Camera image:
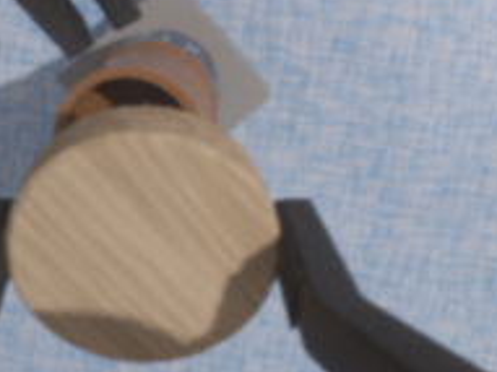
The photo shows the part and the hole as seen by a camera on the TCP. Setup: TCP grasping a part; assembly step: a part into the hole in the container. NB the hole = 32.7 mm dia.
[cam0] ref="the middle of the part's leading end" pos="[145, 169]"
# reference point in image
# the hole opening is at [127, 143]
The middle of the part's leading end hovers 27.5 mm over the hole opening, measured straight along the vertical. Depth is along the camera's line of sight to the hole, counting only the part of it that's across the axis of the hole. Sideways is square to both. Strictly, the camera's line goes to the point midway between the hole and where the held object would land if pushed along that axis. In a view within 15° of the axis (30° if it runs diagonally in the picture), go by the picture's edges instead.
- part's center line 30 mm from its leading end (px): [143, 245]
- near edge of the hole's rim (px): [158, 85]
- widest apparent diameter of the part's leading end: 136 px
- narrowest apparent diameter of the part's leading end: 122 px
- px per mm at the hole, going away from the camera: 3.9
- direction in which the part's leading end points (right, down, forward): [0.00, -0.30, 0.95]
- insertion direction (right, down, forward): [0.11, -0.15, 0.98]
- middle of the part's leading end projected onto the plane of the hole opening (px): [160, 137]
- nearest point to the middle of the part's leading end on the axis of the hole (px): [106, 175]
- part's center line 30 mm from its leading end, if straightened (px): [122, 220]
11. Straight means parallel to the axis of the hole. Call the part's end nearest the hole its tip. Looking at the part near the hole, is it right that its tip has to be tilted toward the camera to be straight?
No
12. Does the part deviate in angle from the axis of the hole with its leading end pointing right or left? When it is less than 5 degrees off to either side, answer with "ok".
left
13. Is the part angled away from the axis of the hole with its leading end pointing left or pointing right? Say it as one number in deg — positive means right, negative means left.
-10
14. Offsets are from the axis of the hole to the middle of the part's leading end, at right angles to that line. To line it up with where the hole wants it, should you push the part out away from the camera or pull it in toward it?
Push out
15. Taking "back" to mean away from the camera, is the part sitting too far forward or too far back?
too far forward
